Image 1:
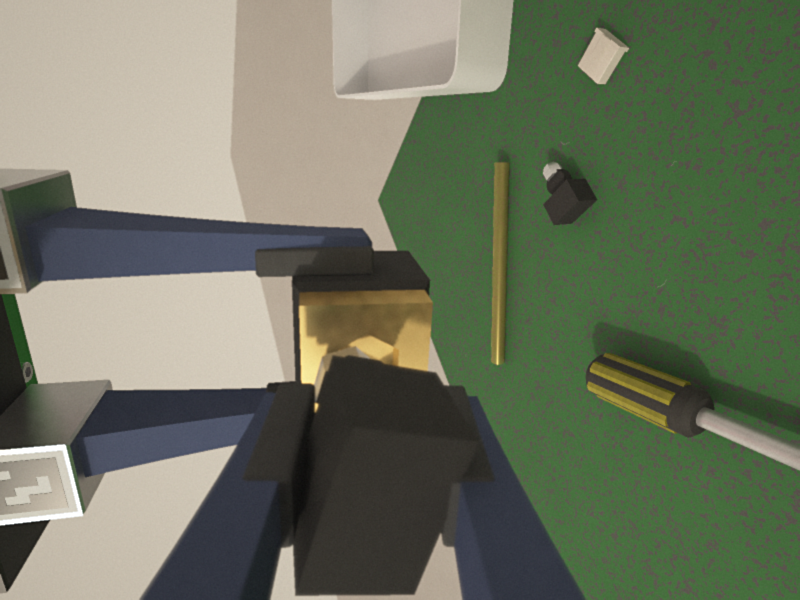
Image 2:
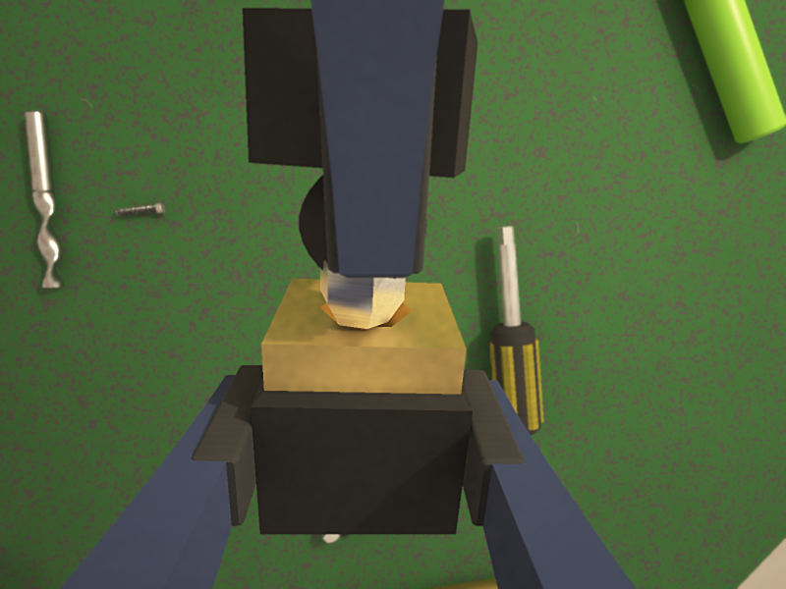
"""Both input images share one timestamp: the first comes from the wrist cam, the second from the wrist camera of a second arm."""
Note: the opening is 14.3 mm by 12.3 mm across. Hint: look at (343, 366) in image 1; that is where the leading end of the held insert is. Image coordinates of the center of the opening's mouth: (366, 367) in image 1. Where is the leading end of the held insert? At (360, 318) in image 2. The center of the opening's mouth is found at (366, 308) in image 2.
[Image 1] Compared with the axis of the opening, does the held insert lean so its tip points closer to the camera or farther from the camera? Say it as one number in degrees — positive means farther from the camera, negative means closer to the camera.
-1

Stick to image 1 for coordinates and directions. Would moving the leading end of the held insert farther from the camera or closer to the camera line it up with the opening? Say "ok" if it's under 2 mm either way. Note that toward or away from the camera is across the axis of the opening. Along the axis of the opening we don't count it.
ok

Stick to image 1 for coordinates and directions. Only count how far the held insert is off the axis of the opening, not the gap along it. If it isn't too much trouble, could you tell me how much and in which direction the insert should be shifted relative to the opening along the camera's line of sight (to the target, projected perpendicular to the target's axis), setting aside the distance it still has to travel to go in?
2 mm away from the camera

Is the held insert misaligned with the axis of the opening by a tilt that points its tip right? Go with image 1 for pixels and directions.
no

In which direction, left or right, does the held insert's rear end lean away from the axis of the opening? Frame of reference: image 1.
right

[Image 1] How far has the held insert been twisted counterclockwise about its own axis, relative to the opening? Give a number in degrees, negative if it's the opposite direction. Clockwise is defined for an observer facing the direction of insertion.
-15

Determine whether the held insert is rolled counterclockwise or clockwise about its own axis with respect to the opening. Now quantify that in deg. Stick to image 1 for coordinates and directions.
15 degrees clockwise

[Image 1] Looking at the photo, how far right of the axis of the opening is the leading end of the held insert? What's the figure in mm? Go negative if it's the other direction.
-4
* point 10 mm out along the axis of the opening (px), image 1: (373, 396)
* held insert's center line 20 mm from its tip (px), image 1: (361, 431)
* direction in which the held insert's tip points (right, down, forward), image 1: [-0.25, -0.36, 0.90]
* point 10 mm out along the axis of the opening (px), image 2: (368, 245)
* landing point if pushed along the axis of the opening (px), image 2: (360, 320)
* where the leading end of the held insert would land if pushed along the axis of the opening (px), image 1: (343, 365)
